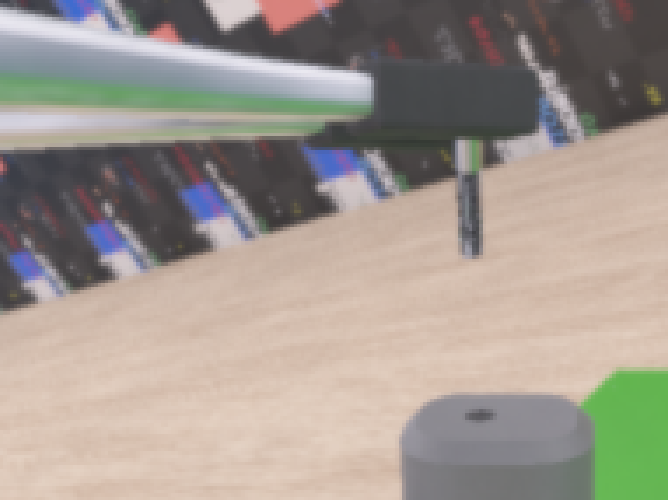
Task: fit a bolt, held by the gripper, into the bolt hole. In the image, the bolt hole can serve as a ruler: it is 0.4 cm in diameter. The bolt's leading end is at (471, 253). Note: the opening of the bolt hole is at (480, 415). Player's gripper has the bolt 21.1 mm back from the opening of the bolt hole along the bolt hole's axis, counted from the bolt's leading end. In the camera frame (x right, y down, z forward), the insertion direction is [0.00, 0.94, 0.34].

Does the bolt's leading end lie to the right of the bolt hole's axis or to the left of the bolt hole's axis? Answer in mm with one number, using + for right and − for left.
-0.6
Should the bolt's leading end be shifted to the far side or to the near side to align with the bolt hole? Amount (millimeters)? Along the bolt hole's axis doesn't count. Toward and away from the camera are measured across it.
1.4 mm to the near side
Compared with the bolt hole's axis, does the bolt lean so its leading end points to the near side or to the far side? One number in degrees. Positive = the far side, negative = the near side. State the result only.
20
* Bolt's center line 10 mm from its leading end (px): (468, 182)
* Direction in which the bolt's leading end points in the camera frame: [-0.03, 0.77, 0.64]
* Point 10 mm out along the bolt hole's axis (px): (478, 341)
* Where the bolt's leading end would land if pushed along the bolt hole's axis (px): (475, 411)
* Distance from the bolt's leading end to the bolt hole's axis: 1.5 mm
